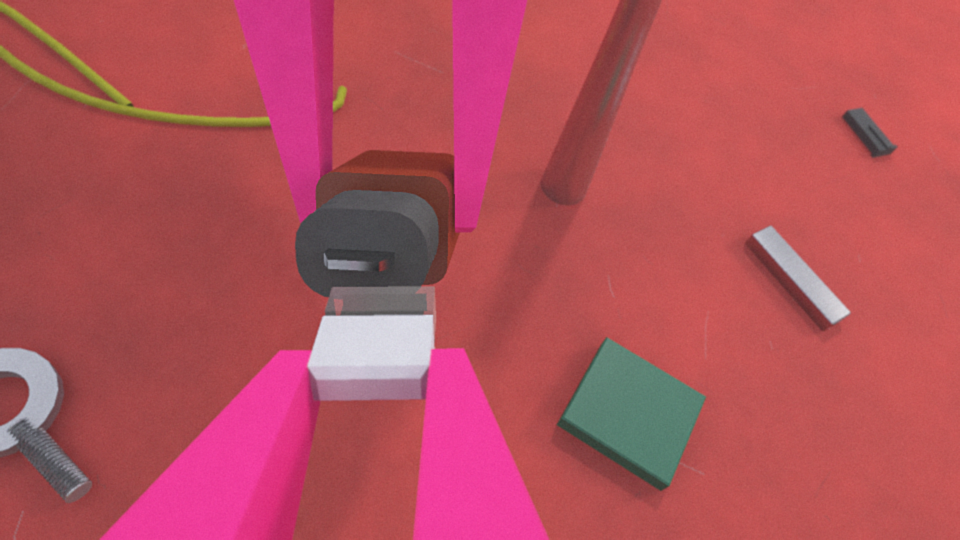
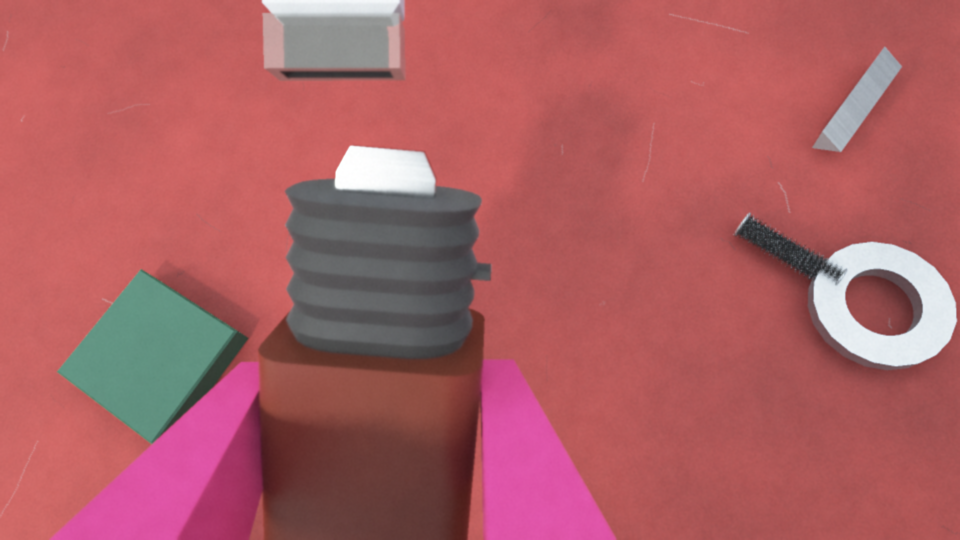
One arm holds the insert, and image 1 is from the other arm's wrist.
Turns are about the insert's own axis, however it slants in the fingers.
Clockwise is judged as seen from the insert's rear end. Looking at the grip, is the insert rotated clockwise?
no

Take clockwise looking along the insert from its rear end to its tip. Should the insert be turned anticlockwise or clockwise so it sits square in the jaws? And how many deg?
2 deg clockwise
